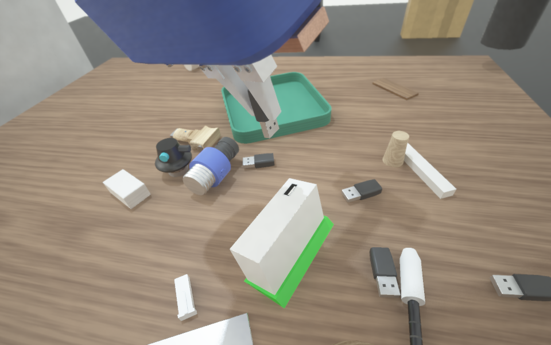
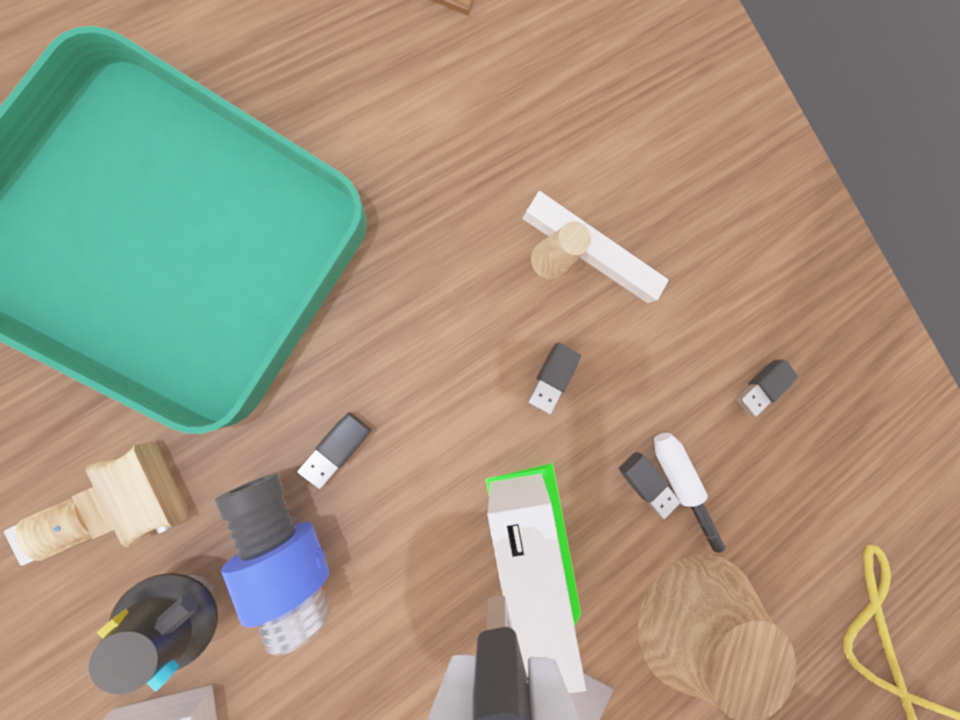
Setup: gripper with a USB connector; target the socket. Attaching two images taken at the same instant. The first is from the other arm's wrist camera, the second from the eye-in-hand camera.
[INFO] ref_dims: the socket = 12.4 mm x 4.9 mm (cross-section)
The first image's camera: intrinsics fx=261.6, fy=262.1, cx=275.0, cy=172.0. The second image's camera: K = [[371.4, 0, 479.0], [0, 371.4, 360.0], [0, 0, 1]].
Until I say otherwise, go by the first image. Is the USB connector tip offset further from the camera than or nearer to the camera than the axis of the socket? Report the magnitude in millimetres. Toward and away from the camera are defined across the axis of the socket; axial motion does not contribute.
further, 5 mm
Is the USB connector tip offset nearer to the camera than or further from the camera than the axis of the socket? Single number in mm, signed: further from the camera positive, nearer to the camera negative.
5
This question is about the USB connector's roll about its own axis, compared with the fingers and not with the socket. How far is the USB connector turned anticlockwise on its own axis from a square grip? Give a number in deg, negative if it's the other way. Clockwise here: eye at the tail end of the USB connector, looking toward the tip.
13
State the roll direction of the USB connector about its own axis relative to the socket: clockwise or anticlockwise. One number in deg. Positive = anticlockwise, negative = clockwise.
3
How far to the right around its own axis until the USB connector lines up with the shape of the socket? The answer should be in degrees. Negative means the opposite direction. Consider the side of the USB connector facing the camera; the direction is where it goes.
-3
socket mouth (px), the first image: (290, 189)
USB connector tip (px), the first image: (272, 133)
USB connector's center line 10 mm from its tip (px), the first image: (267, 119)
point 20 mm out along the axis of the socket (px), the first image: (284, 168)
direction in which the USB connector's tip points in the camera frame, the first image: [0.25, 0.77, 0.58]
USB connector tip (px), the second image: (501, 619)
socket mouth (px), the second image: (515, 540)
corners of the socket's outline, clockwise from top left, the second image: (505, 525), (518, 523), (524, 555), (511, 557)
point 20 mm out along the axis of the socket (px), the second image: (517, 571)
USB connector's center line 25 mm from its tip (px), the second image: (502, 713)
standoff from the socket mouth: 46 mm
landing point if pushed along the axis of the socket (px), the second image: (502, 533)
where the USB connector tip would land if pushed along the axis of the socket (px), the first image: (288, 185)
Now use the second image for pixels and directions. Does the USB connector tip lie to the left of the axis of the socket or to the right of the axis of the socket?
left
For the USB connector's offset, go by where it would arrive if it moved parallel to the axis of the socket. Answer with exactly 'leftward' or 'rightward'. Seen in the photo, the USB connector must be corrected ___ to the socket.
rightward
